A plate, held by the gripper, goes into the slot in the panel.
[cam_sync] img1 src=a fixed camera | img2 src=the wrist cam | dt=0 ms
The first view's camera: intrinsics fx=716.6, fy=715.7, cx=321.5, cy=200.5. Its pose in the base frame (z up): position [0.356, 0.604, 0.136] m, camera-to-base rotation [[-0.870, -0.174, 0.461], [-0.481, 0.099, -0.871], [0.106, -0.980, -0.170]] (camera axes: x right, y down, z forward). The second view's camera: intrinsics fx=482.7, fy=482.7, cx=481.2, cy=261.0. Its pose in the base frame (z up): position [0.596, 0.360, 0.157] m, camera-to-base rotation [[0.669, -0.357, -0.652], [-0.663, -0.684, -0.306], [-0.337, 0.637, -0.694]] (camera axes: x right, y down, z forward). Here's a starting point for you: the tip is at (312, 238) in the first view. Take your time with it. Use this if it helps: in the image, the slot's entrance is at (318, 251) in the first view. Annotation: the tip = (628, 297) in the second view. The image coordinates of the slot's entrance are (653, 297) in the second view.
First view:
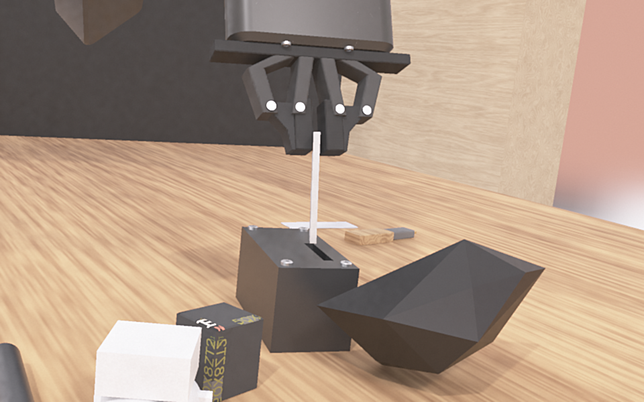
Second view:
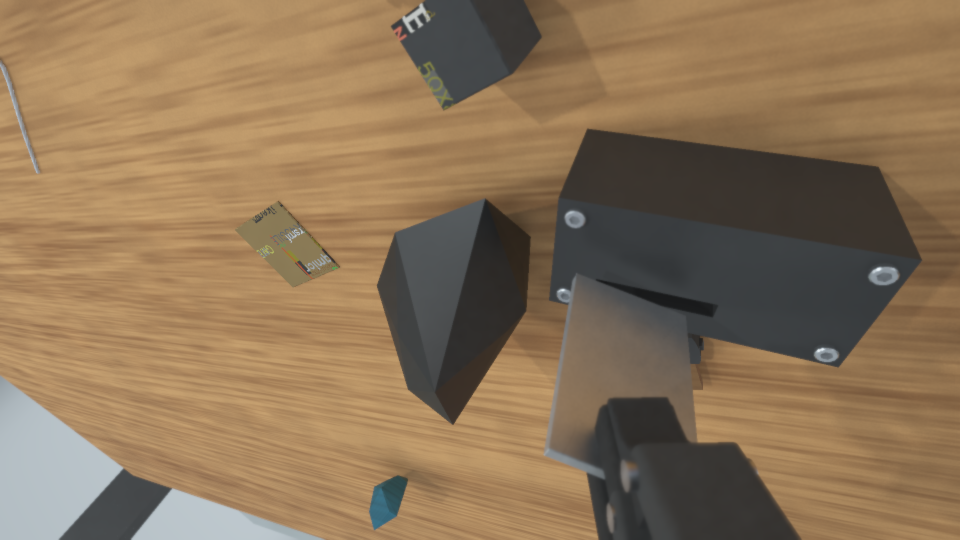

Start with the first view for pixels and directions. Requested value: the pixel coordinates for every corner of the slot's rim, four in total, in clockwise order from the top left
(303, 243), (313, 243), (333, 260), (323, 260)
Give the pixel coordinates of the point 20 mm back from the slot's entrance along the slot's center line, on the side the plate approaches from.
(322, 215)
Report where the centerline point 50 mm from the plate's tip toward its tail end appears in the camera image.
(315, 142)
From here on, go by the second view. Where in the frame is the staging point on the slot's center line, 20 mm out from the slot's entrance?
(646, 347)
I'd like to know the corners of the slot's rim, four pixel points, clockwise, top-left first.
(595, 278), (718, 305), (713, 317), (593, 291)
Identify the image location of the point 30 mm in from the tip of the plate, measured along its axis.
(625, 381)
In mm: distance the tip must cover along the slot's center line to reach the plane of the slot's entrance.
8.8 mm
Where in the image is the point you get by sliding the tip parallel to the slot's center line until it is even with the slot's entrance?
(632, 277)
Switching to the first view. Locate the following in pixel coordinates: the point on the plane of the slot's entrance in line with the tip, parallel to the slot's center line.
(310, 255)
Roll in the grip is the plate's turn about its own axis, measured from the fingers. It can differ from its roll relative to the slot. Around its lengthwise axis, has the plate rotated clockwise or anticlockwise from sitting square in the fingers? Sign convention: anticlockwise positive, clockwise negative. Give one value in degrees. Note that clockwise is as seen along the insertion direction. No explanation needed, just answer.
-17
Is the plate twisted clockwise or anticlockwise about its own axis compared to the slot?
Clockwise
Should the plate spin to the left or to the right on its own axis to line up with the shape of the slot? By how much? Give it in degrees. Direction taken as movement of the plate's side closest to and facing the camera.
Right, 17°
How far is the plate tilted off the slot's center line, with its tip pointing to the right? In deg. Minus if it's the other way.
4
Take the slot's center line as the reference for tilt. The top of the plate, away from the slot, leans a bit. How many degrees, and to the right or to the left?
4° to the left
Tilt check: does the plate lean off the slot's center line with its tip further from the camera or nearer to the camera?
Nearer
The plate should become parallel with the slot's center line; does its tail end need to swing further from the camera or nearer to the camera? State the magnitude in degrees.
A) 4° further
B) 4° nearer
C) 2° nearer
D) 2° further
B
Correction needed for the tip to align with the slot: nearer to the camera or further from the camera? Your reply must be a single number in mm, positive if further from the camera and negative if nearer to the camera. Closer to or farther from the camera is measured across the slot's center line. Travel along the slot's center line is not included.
9.1
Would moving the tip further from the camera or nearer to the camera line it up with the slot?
Further
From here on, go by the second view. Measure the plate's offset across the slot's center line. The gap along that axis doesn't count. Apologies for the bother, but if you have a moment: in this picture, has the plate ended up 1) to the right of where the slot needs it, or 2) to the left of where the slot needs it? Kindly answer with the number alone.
2
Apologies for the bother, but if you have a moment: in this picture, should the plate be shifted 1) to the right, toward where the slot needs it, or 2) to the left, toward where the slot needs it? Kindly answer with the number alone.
1
